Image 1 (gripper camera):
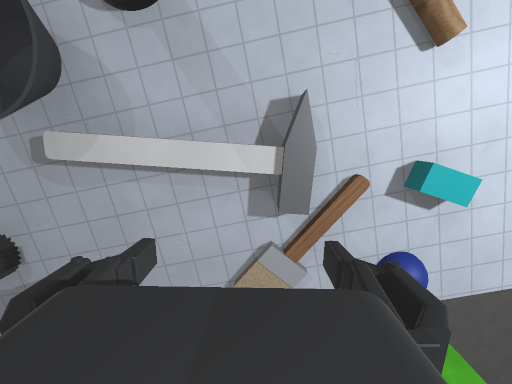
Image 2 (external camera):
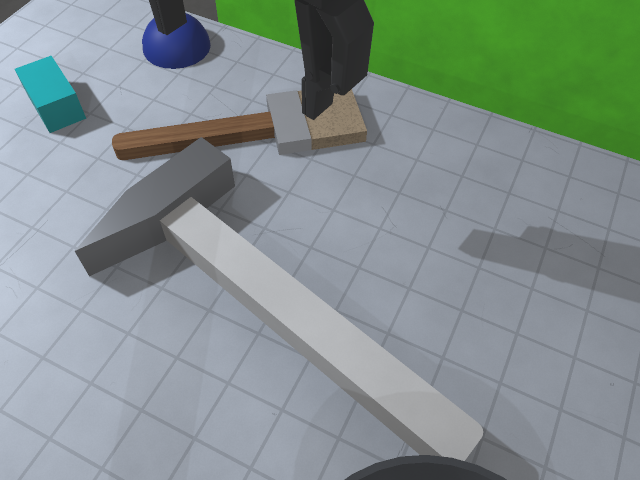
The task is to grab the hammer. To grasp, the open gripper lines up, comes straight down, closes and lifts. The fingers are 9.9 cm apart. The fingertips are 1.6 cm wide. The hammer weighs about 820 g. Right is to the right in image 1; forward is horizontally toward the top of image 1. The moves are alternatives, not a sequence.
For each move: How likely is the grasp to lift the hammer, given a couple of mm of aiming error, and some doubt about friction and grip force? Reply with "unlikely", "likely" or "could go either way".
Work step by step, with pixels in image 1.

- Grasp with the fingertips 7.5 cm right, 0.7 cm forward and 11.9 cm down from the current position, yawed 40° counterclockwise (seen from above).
Open fingertips: [281, 221] and [355, 164]
Their height above the table: 1.6 cm
Way in: clear.
The fingers overlap it by 1.5 cm from their tips.
They meet a corner or a slope.
That's too steep for friction to hold.
Answer: unlikely

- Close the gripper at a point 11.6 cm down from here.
Open fingertips: [202, 200] and [294, 201]
Their height above the table: 2.0 cm
Way in: a finger hits the hammer at [296, 197].
Answer: unlikely
